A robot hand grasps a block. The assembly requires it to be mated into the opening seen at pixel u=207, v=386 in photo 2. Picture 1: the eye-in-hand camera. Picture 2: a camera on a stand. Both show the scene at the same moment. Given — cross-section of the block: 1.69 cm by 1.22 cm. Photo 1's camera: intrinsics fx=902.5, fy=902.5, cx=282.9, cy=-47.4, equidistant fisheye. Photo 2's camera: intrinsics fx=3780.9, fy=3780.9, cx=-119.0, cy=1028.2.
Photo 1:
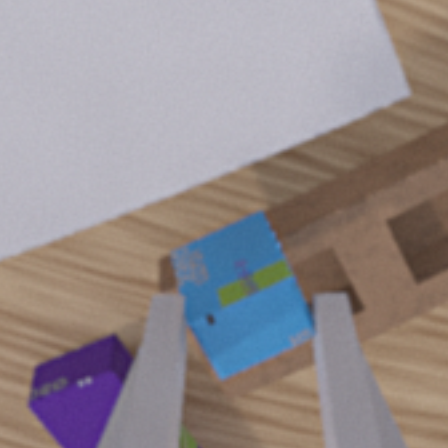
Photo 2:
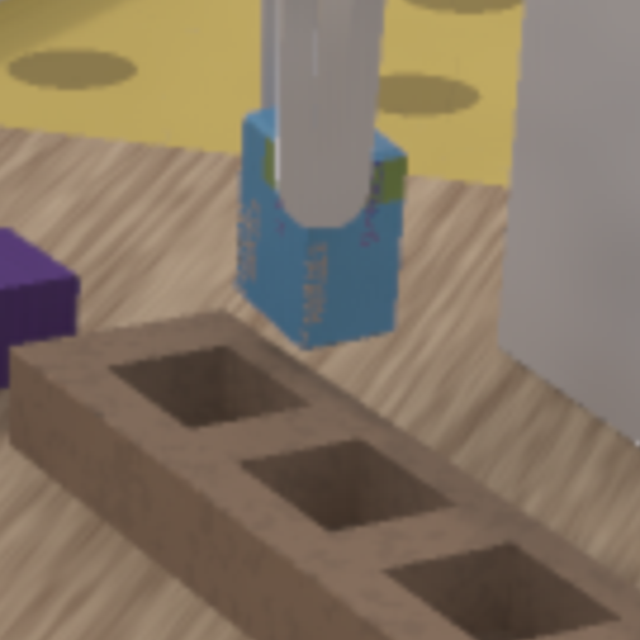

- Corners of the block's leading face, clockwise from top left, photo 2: (243, 296), (324, 279), (385, 334), (303, 351)
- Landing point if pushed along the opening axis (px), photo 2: (312, 345)
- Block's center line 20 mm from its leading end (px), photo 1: (252, 320)
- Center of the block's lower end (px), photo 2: (313, 315)
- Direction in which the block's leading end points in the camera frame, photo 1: [-0.23, -0.19, 0.95]
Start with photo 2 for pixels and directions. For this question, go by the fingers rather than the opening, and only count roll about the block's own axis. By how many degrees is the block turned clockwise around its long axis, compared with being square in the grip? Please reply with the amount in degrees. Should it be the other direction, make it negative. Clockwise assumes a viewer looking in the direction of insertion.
-23
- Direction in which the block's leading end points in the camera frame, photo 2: [0.01, 0.79, 0.61]
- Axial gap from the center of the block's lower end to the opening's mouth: 3.8 mm
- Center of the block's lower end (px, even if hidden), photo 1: (229, 256)
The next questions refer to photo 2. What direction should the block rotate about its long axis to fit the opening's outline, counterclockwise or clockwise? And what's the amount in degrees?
Counterclockwise, 2°
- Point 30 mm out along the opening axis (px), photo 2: (217, 130)
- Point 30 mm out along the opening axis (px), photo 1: (324, 405)
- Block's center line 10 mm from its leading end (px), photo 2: (318, 236)
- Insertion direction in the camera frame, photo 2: [0.01, 0.85, 0.52]
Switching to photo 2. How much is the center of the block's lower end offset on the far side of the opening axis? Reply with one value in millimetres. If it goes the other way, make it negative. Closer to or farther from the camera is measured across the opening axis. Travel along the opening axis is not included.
13.4
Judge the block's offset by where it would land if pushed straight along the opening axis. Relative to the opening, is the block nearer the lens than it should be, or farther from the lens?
Farther
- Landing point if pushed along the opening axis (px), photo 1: (227, 245)
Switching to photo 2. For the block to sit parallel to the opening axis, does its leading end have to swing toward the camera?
Yes
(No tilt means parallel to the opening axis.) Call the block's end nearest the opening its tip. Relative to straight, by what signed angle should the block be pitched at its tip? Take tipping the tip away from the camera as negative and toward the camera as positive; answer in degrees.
+6°
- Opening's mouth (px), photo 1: (297, 302)
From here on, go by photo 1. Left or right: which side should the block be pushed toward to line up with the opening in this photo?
right
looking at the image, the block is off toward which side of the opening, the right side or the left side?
the left side
